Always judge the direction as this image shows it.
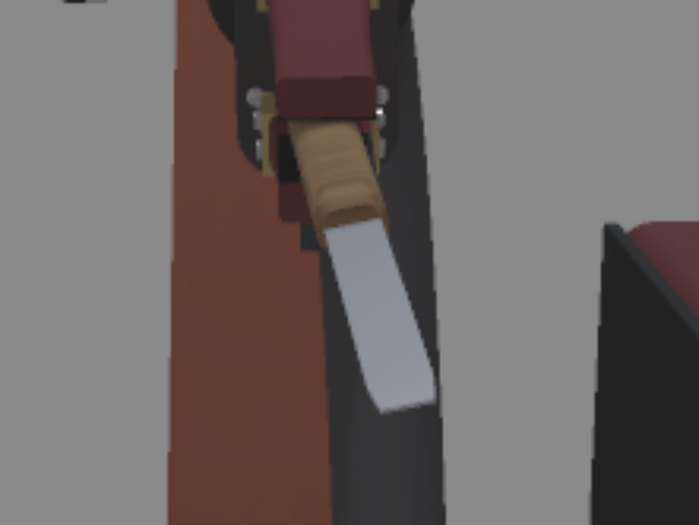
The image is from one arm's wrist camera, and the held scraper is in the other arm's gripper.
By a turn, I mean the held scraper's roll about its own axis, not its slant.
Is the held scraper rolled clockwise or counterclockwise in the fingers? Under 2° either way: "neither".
Counterclockwise
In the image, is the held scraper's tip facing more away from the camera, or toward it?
Toward
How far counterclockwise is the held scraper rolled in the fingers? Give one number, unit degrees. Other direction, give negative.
10
